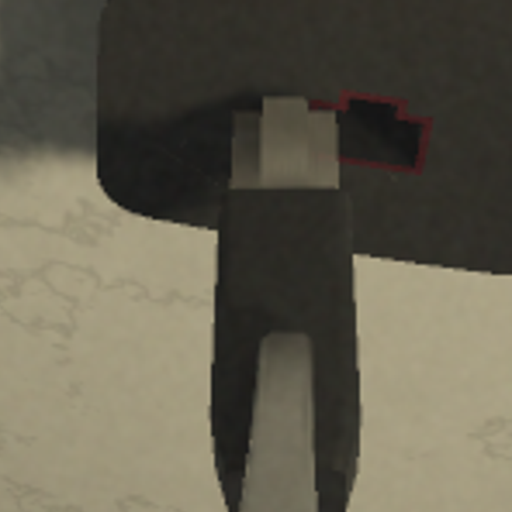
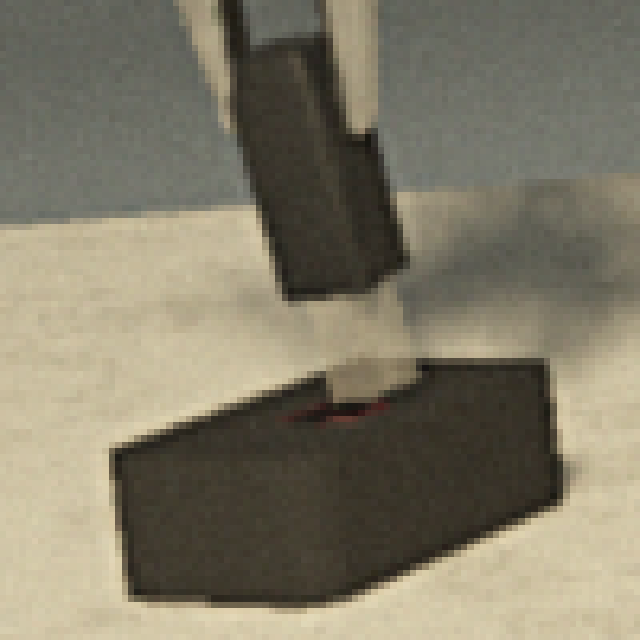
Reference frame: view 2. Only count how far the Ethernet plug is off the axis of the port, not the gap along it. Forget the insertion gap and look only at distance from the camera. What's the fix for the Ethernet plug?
Move it toward the camera.
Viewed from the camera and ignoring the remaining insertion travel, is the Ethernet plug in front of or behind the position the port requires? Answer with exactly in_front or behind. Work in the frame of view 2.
behind
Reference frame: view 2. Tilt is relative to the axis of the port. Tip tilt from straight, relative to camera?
5° away from the camera.
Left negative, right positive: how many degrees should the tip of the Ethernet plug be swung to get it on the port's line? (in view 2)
-8°
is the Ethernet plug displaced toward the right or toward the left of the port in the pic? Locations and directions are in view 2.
toward the right
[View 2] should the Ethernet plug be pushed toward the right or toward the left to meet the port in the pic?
toward the left
